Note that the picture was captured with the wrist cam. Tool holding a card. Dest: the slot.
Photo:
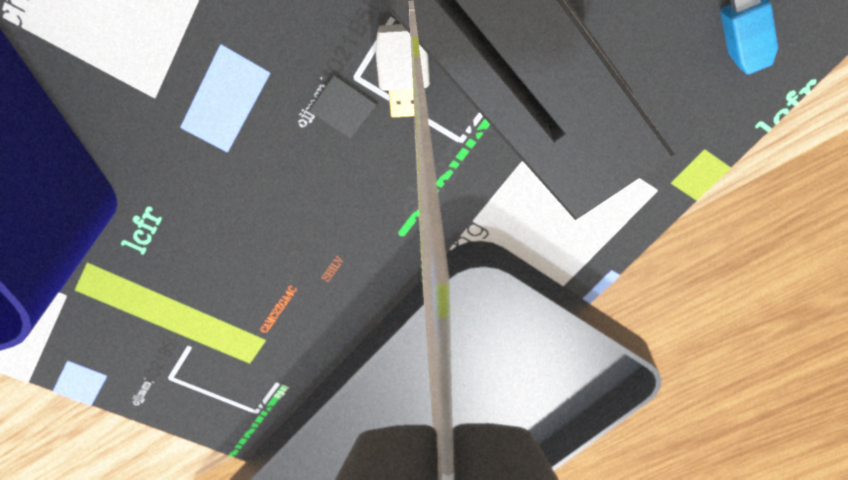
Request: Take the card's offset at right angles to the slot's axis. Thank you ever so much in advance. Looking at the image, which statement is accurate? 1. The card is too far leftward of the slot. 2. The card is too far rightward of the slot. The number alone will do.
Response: 1

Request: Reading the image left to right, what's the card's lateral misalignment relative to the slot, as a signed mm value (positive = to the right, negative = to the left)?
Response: -15.7 mm

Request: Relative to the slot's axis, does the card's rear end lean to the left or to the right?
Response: right

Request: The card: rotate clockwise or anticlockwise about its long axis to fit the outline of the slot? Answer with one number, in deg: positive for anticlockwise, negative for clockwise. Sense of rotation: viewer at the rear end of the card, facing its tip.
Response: 39

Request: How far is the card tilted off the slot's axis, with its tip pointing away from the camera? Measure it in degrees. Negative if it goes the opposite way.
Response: 2

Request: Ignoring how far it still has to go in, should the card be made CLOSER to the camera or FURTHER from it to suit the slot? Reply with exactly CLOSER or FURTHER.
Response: CLOSER

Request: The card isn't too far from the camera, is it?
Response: Yes, it is.
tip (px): (417, 141)
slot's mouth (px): (483, 45)
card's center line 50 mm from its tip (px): (429, 290)
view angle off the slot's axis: 19°
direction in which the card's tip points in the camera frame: [-0.04, -0.53, 0.85]
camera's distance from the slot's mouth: 14.3 cm
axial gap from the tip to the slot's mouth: 16.7 mm
